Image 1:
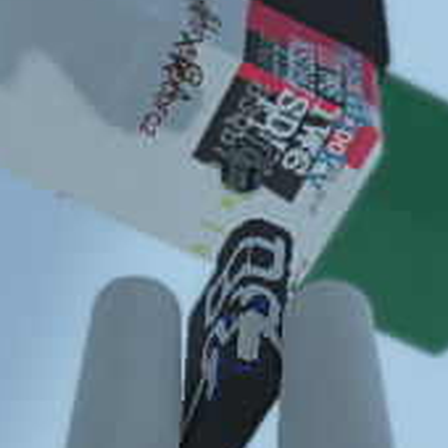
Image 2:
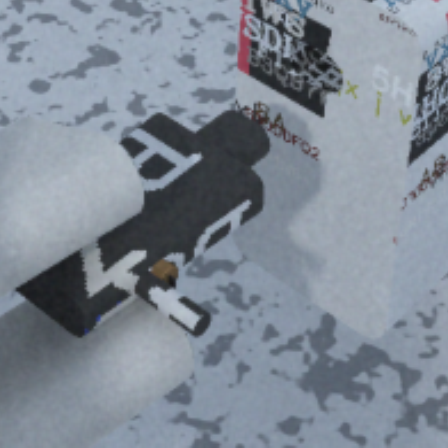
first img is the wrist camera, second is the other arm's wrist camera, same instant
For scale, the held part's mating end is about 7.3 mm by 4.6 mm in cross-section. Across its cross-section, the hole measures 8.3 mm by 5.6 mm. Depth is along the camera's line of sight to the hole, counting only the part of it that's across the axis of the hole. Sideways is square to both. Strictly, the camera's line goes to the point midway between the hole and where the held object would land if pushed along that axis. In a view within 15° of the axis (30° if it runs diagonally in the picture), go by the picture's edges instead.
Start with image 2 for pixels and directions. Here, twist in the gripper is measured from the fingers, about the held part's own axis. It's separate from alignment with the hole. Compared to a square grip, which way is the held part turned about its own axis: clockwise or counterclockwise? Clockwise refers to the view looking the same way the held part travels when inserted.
Clockwise
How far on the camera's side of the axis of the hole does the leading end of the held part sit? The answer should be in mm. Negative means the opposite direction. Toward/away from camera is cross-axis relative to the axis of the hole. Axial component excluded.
2.4
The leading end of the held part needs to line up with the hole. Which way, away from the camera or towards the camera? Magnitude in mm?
Away, 2.4 mm
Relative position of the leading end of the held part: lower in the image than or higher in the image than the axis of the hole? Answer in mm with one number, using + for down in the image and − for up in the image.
1.2
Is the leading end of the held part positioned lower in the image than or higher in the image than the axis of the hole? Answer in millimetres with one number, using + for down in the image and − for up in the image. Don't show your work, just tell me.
1.2
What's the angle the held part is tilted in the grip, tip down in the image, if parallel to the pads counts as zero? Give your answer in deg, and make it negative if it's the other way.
-2
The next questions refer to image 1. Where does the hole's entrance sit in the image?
(247, 165)
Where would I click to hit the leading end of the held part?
(242, 249)
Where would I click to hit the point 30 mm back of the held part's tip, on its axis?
(229, 410)
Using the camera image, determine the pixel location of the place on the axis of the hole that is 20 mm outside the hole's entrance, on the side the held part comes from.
(240, 250)
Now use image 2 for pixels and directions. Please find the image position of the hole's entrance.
(313, 69)
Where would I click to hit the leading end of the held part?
(247, 131)
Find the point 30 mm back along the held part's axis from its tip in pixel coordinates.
(55, 274)
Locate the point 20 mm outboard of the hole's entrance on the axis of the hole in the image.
(204, 150)
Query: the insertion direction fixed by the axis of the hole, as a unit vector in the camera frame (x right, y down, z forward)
[0.67, -0.38, 0.63]
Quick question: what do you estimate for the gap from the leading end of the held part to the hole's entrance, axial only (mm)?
15.4 mm
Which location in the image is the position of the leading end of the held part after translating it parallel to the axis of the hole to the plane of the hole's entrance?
(330, 70)
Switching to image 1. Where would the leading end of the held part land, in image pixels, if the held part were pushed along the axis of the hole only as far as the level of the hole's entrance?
(247, 185)
